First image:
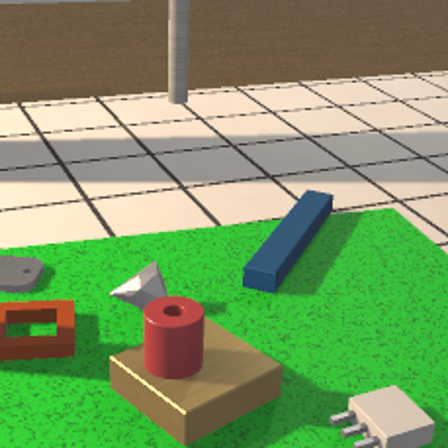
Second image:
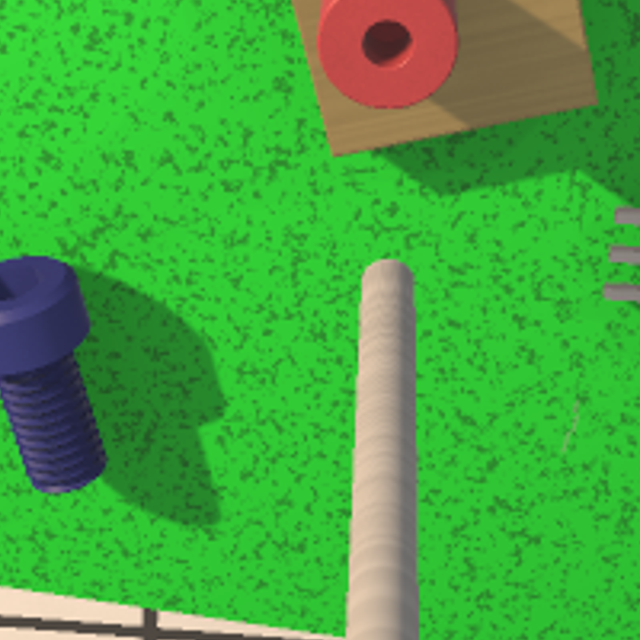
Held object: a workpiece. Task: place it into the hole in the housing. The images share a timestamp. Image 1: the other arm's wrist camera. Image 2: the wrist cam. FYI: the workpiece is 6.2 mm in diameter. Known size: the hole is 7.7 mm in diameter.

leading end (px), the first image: (177, 101)
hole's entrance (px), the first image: (174, 310)
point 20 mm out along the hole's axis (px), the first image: (174, 261)
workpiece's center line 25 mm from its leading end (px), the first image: (178, 21)
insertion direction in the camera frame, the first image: [-0.07, 0.88, 0.47]
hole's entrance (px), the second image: (387, 44)
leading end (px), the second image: (388, 282)
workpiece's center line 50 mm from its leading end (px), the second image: (383, 547)
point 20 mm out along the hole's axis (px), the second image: (386, 94)
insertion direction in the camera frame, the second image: [0.02, -0.49, 0.87]
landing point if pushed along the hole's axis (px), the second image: (392, 43)
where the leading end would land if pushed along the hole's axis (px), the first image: (175, 309)
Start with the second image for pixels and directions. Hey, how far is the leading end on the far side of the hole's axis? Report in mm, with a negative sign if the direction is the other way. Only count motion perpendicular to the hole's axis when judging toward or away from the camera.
-0.2
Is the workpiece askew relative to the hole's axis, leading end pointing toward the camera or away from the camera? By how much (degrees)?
0°
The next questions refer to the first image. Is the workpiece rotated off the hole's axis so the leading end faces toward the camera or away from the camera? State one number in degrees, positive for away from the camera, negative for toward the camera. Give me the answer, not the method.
0
